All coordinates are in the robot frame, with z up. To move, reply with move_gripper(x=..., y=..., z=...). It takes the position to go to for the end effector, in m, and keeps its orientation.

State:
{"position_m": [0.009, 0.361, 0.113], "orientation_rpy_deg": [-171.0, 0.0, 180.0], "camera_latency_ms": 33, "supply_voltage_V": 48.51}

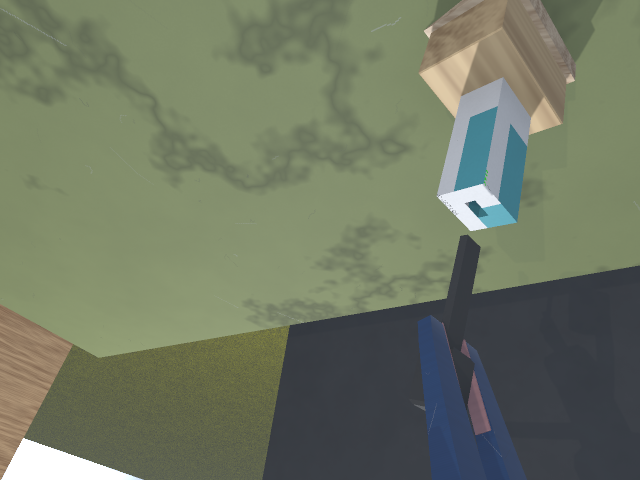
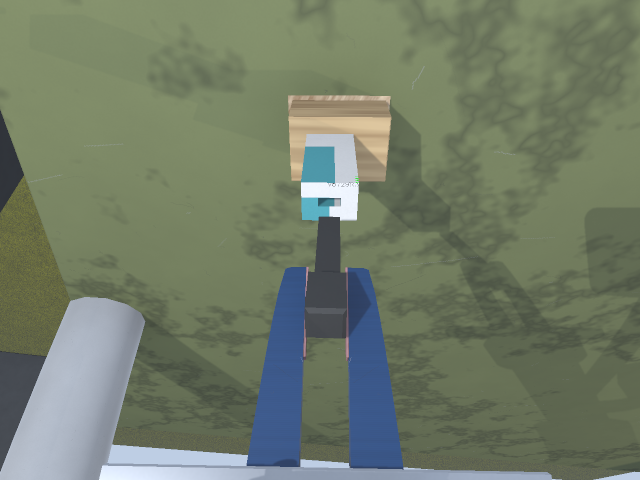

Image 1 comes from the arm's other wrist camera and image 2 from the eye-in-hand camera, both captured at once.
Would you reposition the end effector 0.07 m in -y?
move_gripper(x=0.009, y=0.291, z=0.113)
